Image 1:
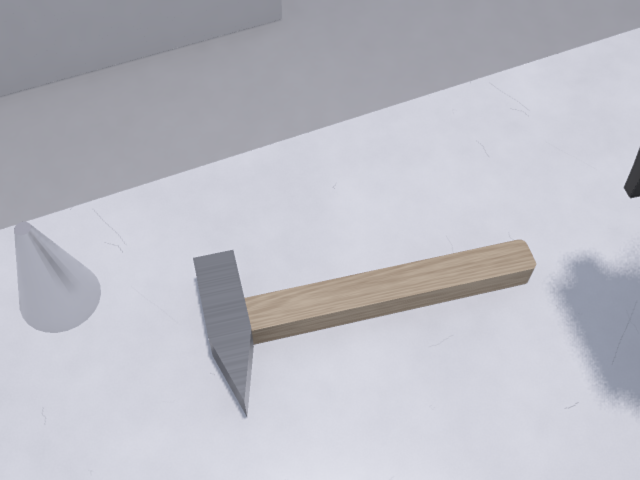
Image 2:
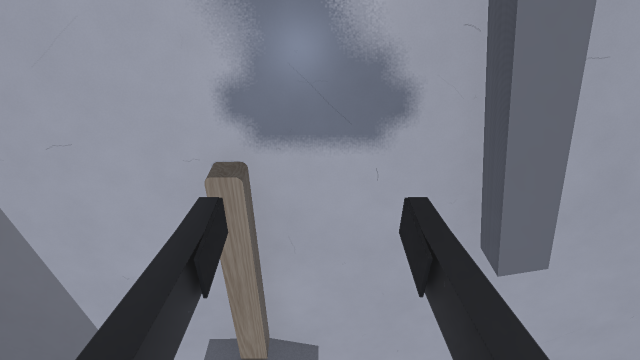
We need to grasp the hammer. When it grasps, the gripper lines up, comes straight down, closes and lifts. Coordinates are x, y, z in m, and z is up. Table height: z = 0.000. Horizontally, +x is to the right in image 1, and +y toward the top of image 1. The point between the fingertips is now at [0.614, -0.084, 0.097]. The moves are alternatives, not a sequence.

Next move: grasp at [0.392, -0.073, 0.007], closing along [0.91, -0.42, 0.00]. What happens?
A finger hits the hammer on the way in.

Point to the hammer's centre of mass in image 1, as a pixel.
[245, 315]

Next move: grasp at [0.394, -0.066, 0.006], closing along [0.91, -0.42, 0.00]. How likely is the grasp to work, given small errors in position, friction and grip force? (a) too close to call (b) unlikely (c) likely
b
